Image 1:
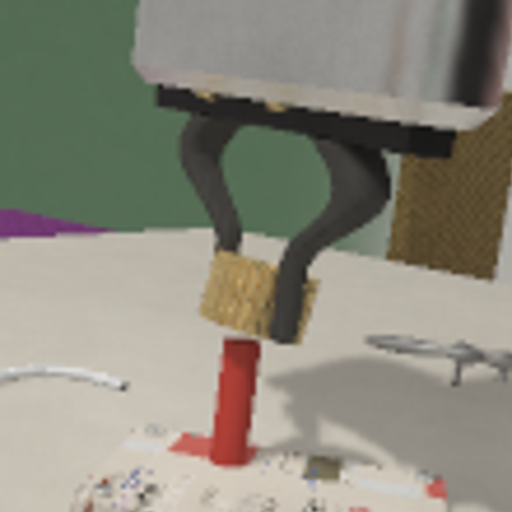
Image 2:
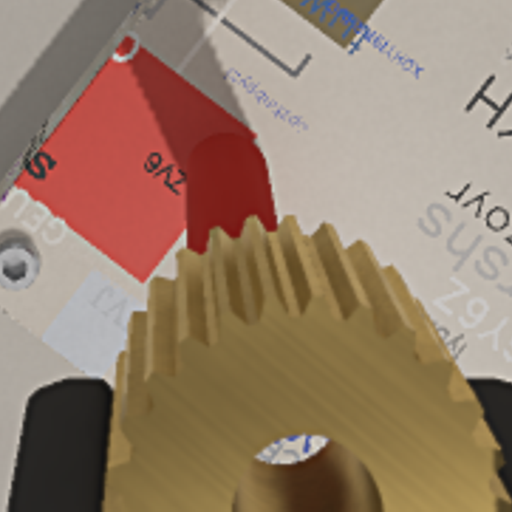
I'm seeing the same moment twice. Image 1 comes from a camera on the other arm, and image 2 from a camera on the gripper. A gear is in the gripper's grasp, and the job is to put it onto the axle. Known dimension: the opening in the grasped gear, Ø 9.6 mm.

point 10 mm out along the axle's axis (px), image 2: (254, 456)
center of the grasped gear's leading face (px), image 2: (280, 394)
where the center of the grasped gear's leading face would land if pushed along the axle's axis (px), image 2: (276, 362)
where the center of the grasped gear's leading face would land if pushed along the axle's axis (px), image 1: (247, 343)
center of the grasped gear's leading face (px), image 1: (249, 328)
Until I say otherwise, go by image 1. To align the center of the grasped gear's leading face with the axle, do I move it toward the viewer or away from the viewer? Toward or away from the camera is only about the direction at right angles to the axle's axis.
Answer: away
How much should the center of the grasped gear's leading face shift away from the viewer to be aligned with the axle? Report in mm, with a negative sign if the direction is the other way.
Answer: +2.2
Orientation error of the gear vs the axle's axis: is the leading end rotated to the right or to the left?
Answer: left
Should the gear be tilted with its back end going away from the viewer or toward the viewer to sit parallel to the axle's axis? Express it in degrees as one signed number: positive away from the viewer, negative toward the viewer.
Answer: -5
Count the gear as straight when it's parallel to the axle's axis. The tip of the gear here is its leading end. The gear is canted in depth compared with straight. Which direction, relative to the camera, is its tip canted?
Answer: Toward the camera
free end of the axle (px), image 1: (242, 341)
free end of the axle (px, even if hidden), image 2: (245, 361)
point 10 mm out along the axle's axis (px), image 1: (248, 300)
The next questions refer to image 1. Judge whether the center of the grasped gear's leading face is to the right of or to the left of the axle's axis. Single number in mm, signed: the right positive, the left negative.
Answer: +1.2
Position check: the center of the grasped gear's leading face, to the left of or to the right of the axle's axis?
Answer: right
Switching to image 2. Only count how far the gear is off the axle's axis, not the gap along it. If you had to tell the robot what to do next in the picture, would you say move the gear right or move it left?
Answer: I'd say move it left.
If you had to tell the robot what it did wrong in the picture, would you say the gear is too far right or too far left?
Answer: I'd say it's too far right.
